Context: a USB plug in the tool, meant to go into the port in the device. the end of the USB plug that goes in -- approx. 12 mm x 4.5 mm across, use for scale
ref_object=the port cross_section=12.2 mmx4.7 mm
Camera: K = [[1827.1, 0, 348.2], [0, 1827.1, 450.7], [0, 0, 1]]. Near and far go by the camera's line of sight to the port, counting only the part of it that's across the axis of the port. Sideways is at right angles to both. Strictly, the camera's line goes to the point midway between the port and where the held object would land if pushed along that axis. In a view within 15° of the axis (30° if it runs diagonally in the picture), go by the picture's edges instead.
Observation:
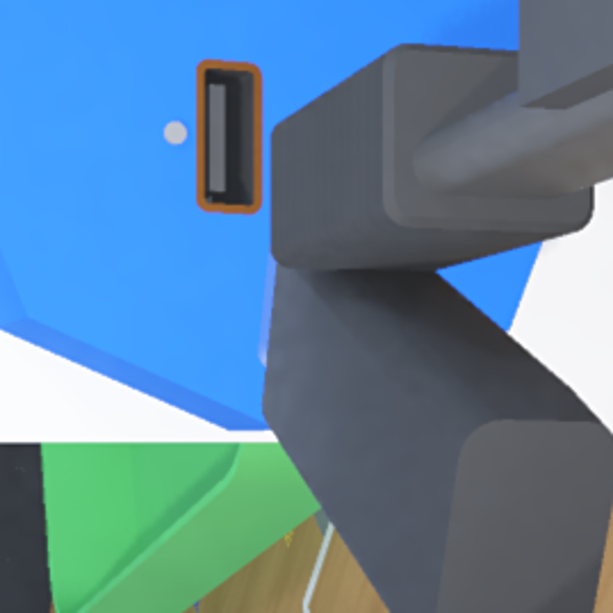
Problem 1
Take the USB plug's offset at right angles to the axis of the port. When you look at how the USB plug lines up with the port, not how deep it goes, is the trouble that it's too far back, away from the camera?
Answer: No
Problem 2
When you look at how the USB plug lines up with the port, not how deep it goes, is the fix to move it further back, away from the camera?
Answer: Yes
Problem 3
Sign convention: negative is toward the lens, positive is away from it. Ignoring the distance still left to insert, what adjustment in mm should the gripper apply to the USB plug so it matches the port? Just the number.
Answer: 7.7
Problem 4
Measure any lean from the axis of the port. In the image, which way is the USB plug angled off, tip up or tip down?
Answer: Tip up
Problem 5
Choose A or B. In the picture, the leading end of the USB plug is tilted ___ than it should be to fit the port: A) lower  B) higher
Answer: B
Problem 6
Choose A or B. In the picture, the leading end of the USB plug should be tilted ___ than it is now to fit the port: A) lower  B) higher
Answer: A
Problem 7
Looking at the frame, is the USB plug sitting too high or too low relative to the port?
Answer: Too low
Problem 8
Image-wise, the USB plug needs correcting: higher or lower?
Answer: Higher
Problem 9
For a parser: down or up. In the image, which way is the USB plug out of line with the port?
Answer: down
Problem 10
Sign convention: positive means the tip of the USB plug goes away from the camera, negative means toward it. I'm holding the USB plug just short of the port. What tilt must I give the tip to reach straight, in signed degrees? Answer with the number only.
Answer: -14
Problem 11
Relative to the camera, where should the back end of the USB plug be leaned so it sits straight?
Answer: Away from the camera
